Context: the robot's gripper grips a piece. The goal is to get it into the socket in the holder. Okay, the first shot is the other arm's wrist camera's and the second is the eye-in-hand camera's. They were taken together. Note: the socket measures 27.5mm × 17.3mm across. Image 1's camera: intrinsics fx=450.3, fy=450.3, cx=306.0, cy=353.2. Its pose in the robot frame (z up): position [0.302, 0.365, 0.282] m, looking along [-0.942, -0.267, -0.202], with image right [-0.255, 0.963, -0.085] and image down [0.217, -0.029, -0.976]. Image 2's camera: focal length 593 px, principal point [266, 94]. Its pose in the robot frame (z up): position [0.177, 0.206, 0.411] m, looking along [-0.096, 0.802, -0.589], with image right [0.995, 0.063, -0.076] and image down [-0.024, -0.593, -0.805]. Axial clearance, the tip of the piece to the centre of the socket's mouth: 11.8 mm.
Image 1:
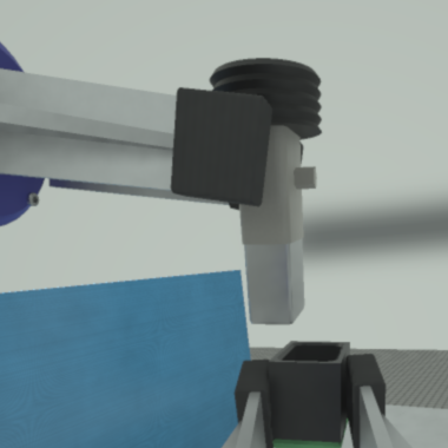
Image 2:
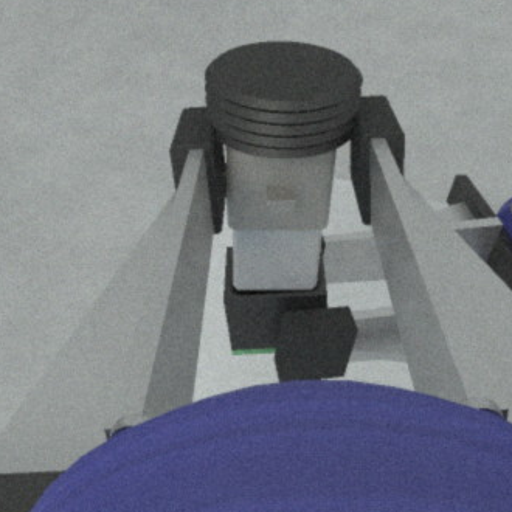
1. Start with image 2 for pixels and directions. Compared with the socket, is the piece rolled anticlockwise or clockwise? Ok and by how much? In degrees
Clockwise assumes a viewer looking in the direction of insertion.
1 deg anticlockwise
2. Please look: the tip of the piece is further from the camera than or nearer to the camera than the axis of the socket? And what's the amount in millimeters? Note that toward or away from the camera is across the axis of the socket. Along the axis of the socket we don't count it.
11.1 mm nearer
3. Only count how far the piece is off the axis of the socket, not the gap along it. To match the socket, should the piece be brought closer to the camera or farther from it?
Farther
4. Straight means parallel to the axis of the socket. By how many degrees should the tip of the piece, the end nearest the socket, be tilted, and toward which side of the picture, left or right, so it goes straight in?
6° to the right
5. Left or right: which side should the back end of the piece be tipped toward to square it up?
Left
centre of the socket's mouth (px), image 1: [312, 350]
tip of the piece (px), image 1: [279, 315]
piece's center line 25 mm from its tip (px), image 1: [274, 238]
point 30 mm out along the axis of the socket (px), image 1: [311, 259]
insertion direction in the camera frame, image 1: [0.02, 0.97, 0.22]
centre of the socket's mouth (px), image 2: [274, 269]
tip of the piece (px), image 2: [274, 271]
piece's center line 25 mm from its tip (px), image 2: [277, 209]
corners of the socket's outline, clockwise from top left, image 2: [233, 251], [314, 247], [319, 288], [231, 293]
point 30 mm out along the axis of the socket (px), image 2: [268, 200]
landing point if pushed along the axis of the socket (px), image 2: [276, 297]
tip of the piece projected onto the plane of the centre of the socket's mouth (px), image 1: [280, 350]
